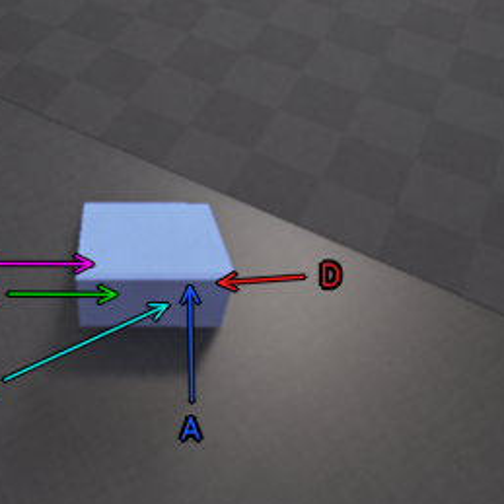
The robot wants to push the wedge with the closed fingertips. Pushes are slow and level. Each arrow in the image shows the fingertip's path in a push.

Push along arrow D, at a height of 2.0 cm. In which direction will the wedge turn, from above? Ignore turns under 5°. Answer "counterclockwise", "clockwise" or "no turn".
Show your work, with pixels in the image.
The push goes from (303, 276) to (219, 282).
In the image, it goes mostly left.
The center of mass is at (150, 262). Projected to the push's height, it's at (152, 239).
The push's line passes below the center of mass.
Pushing left, below the center of mass, turns it clockwise.
Answer: clockwise
